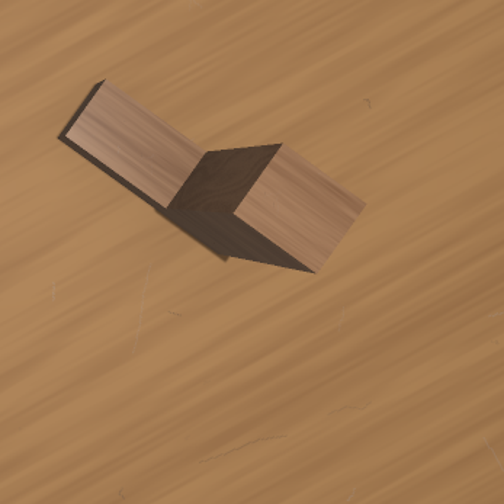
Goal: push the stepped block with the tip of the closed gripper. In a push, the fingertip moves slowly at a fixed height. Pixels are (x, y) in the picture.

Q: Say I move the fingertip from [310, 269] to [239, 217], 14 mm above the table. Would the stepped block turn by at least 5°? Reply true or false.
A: false
